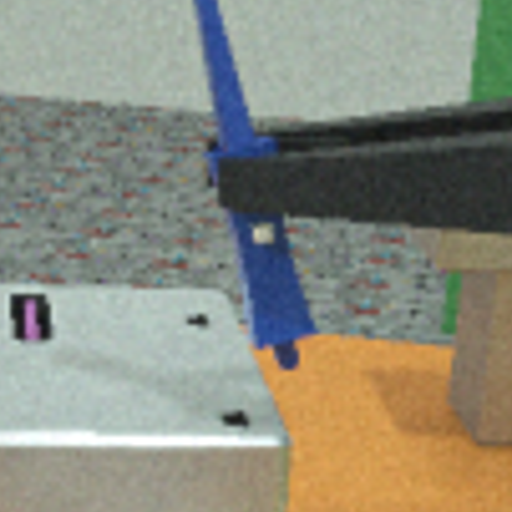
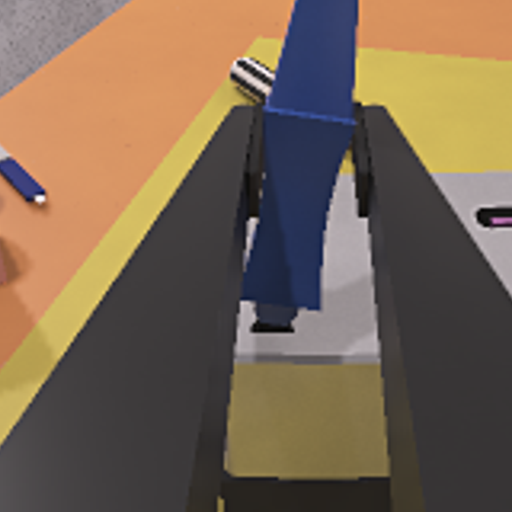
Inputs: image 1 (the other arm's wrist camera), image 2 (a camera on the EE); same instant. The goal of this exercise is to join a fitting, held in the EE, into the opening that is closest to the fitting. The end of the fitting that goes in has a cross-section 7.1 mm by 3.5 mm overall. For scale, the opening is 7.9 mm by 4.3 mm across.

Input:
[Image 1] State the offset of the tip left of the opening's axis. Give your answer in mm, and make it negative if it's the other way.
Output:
-8.1
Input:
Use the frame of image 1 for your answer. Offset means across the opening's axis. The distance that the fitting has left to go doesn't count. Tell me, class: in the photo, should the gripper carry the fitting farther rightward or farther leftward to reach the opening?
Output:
It should carry it farther leftward.
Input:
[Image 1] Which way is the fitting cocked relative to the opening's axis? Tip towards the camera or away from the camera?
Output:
towards
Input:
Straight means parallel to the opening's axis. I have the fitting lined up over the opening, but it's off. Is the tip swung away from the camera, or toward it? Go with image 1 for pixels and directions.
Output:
Toward the camera.
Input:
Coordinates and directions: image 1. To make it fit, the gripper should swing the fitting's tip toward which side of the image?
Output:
Left
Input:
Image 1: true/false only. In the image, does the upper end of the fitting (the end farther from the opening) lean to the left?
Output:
true
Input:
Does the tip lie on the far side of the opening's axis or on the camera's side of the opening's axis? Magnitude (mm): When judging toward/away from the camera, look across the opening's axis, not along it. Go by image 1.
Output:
far side, 2.0 mm
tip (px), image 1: (288, 368)
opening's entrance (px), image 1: (234, 419)
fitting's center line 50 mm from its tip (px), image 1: (216, 52)
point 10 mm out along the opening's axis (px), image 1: (238, 359)
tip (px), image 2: (273, 321)
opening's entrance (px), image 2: (272, 324)
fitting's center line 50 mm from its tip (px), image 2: (324, 15)
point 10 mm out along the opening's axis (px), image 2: (271, 281)
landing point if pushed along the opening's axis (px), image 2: (274, 357)
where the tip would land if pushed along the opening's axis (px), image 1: (284, 418)
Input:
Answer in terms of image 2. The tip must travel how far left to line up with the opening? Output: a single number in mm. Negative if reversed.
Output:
0.2
